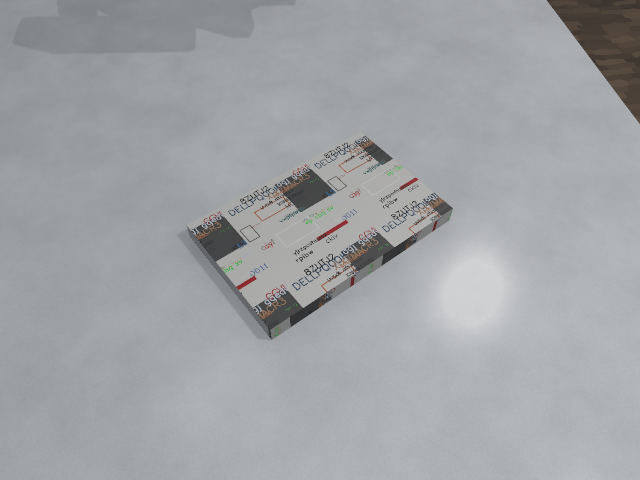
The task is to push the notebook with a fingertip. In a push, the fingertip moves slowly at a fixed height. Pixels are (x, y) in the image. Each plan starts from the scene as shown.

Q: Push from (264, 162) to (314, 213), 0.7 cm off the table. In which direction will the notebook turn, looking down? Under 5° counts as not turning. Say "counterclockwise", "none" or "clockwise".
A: none

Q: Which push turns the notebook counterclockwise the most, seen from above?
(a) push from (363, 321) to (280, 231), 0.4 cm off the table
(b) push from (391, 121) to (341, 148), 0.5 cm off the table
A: (b)

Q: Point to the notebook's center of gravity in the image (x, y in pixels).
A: (321, 222)
